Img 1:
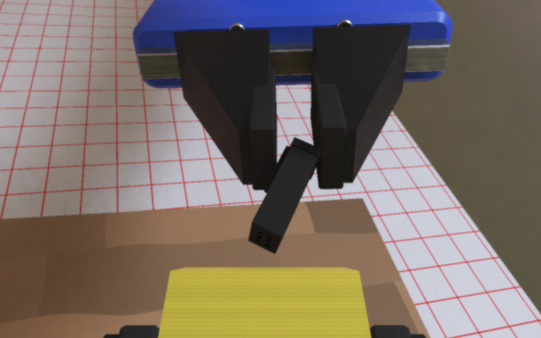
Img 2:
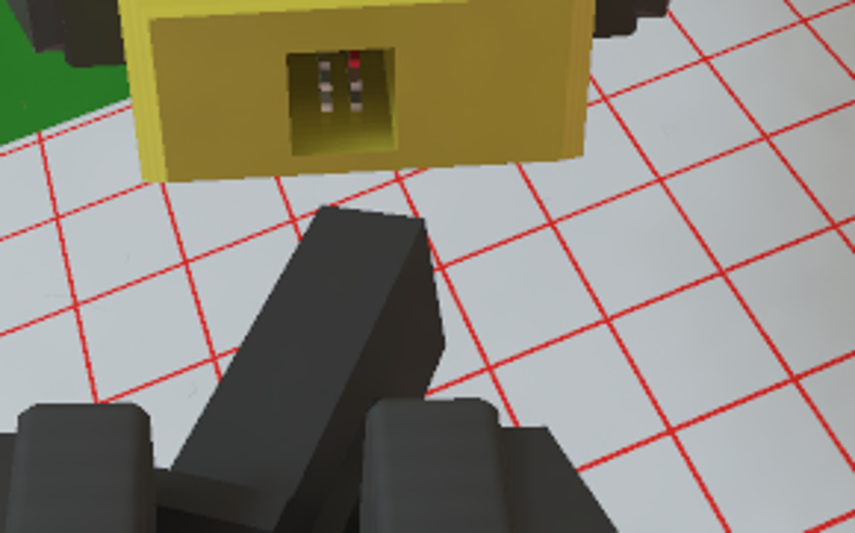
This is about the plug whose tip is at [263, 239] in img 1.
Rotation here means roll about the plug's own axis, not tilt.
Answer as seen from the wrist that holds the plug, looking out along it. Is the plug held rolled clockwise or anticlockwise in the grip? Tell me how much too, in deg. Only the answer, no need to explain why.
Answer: 10° anticlockwise
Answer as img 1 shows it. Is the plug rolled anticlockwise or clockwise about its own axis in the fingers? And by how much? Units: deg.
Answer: 10° clockwise
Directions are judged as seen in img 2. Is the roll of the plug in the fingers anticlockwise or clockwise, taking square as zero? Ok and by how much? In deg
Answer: 10° anticlockwise
